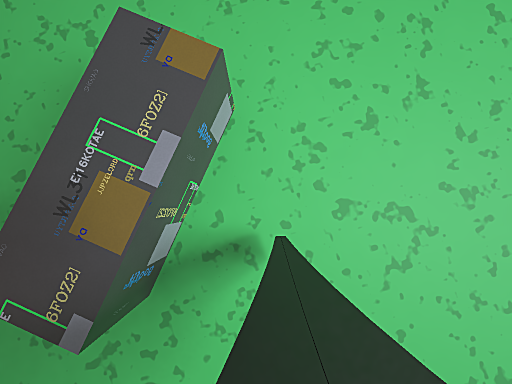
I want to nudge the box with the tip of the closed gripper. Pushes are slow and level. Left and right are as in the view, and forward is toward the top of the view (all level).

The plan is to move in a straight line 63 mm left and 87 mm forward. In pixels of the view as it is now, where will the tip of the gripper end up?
[170, 96]

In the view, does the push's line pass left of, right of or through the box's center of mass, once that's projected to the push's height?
Right of it

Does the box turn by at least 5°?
Yes.
